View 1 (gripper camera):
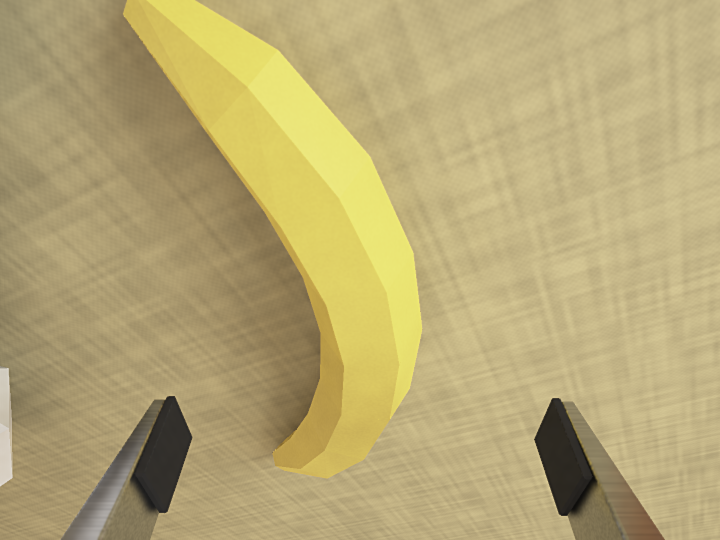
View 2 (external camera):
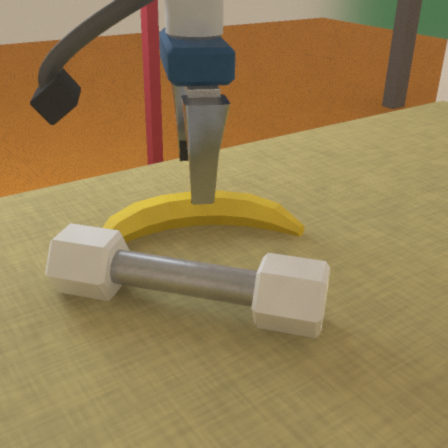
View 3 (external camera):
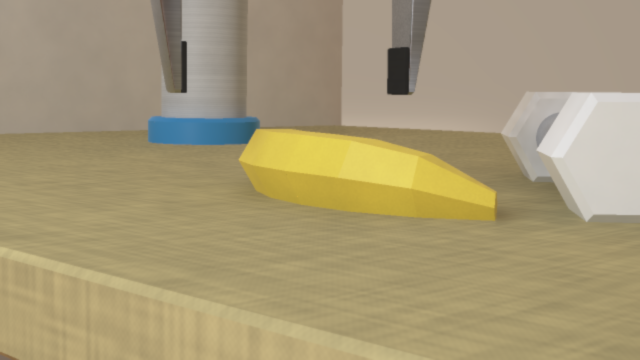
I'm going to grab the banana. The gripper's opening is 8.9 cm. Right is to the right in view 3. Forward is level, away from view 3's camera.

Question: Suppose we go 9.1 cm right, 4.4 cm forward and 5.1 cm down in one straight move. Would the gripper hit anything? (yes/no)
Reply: yes
